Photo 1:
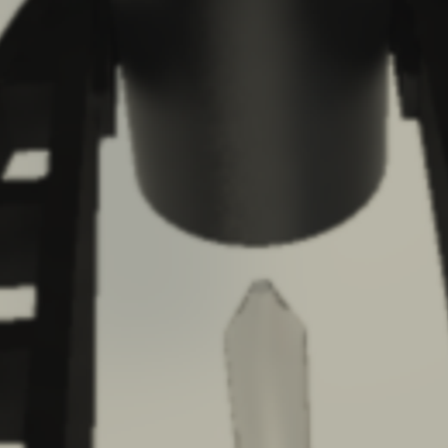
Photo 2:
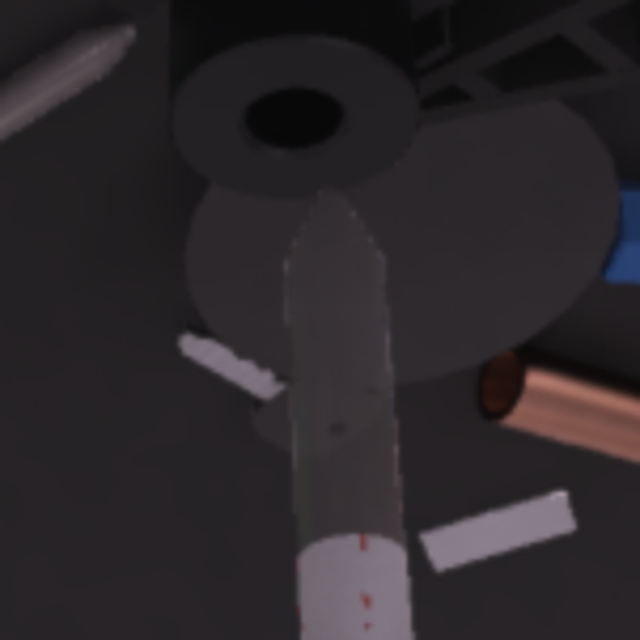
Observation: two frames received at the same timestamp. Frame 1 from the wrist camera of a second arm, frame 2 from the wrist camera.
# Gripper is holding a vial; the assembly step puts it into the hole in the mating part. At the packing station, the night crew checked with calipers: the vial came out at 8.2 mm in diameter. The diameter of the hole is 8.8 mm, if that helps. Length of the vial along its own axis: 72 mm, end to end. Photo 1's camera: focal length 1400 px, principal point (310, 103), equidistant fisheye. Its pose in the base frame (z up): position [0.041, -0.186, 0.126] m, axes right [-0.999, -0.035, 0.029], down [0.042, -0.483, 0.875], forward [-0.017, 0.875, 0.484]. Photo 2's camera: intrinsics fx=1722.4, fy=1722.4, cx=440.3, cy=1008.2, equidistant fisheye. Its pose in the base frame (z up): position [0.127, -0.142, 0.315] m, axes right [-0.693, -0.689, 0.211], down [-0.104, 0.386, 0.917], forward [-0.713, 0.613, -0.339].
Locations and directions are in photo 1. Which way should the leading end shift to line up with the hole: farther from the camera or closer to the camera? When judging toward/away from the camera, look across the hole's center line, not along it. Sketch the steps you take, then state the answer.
Photo 1: leading end at (261, 286), hole at (260, 159)
Photo 2: leading end at (330, 195), hole at (294, 124)
Let g be the gap along the axis, d the offset away from photo 1's camera, and s the offset to the right in photo 1
s ≈ -0.7 mm
In photo 1 it looks 11.9 mm out along the axis: 0.74 g - 0.67 d = 11.9
In photo 2 it looks 6.4 mm out along the axis: 0.74 g + 0.47 d + 0.48 s = 6.4
Solving: g = 12.0 mm, d = -4.5 mm
Answer: Farther
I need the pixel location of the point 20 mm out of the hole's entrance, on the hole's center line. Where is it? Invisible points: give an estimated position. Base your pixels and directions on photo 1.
(269, 307)
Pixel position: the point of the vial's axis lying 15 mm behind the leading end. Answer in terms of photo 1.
(268, 385)
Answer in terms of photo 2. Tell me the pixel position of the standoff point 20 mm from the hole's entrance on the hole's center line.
(302, 295)
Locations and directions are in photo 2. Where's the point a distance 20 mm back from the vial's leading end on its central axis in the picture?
(341, 386)
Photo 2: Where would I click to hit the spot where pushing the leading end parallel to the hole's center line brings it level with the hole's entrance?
(324, 96)
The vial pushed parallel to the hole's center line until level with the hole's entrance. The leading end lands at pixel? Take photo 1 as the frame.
(255, 194)
